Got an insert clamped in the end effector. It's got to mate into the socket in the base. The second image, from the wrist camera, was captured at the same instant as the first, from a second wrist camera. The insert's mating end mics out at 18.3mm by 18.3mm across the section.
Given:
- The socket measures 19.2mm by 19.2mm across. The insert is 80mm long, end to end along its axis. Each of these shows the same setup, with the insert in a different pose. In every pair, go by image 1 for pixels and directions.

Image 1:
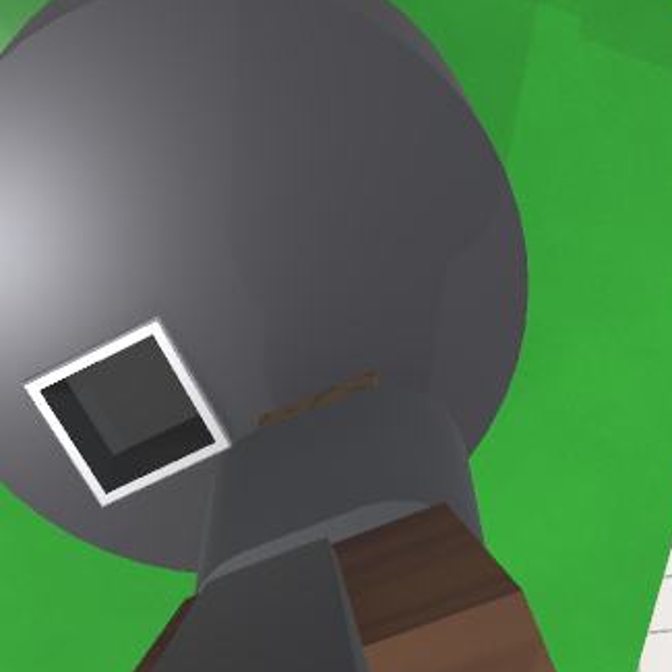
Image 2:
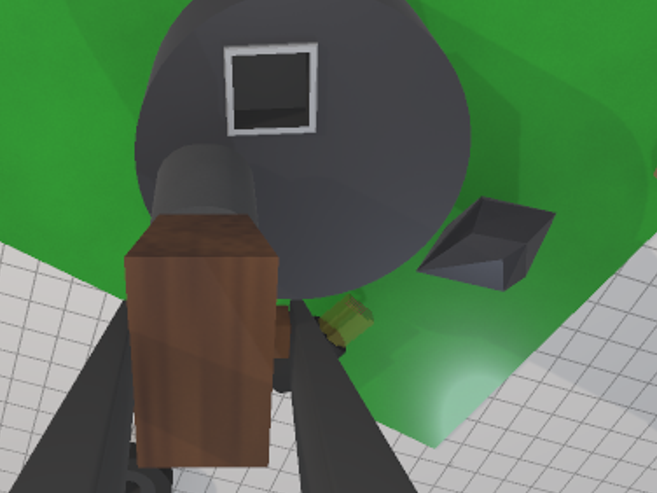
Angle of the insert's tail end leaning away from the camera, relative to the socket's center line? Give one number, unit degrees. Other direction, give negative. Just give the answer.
0
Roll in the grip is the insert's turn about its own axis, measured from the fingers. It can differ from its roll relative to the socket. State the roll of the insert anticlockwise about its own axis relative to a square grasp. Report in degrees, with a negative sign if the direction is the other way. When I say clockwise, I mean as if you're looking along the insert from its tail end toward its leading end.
0
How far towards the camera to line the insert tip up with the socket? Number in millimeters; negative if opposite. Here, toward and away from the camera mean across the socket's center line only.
2.5
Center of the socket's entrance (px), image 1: [128, 416]

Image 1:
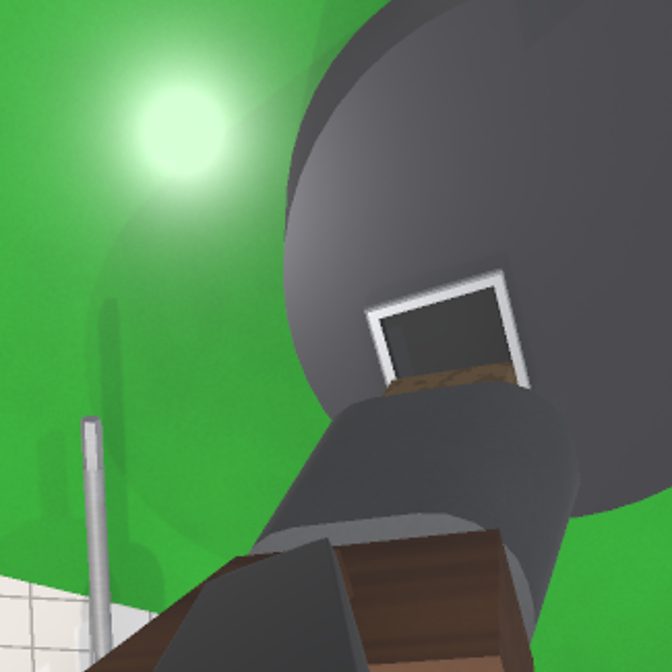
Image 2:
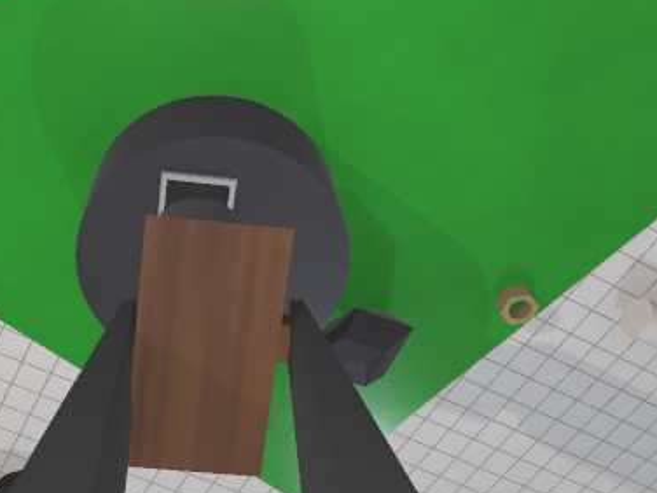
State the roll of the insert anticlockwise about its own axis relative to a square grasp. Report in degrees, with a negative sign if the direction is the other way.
-6
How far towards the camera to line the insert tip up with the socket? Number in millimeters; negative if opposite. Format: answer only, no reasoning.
-0.3
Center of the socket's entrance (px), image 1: [450, 356]
